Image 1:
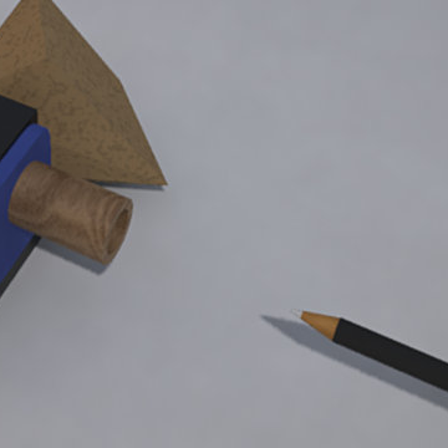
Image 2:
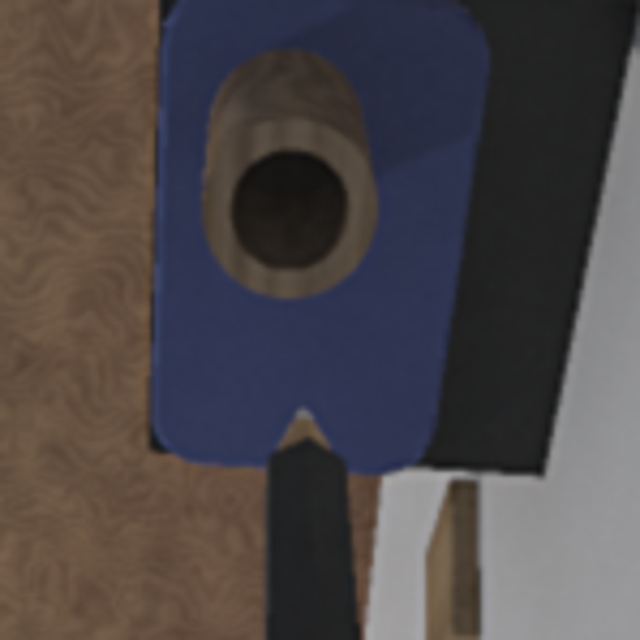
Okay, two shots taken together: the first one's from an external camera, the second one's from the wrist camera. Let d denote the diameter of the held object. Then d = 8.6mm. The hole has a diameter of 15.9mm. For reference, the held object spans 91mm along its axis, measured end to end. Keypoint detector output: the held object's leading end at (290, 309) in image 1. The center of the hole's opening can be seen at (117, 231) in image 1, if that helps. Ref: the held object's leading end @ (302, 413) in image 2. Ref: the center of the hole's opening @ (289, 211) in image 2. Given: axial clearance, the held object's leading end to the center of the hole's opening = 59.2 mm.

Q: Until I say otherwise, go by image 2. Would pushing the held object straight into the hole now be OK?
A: Yes. It's lined up and straight, so push it straight in.
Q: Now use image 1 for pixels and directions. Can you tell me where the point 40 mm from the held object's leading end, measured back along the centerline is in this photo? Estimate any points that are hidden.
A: (424, 367)
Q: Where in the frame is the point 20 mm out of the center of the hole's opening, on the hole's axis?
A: (173, 255)
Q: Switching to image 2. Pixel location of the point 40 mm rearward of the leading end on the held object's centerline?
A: (310, 624)
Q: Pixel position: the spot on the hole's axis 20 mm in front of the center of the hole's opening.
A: (292, 266)
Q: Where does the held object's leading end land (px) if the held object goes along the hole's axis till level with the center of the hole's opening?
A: (292, 218)
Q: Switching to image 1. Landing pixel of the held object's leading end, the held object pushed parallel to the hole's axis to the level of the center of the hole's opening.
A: (116, 234)
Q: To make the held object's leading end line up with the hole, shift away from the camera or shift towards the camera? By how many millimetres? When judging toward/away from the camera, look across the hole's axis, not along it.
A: away, 0.1 mm
